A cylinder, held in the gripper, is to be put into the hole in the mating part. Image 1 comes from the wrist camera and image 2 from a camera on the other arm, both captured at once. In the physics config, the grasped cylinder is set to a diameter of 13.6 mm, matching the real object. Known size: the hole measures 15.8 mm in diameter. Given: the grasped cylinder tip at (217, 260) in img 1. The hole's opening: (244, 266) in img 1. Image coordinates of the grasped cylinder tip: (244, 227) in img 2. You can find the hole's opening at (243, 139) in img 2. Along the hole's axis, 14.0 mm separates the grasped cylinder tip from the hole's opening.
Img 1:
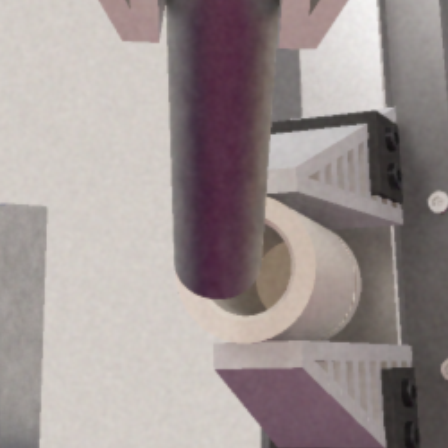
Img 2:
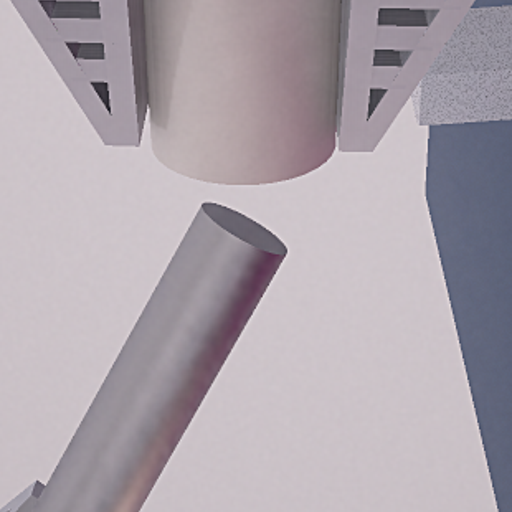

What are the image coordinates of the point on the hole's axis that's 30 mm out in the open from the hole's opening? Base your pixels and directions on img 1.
(189, 251)

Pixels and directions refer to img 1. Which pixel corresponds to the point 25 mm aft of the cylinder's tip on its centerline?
(219, 159)

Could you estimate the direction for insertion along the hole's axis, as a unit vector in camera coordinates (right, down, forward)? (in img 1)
[0.27, 0.30, 0.91]

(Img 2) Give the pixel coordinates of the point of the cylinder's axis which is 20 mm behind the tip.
(176, 348)

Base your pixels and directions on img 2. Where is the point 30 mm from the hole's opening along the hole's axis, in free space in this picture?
(245, 324)

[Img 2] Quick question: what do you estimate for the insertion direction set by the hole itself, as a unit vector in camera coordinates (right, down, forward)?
[0.00, -0.90, -0.43]

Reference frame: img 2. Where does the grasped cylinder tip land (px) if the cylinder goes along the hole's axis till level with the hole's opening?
(244, 138)

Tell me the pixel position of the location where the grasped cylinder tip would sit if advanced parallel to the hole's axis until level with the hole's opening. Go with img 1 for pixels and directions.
(241, 267)

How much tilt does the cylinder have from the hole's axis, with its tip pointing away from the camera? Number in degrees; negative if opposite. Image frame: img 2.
16.4

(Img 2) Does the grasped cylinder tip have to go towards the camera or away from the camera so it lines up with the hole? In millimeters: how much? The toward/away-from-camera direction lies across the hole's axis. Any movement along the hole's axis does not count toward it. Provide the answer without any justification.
0.5 mm towards

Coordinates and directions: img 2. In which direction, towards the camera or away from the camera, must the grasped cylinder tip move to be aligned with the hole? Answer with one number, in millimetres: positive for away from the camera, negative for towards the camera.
-0.5
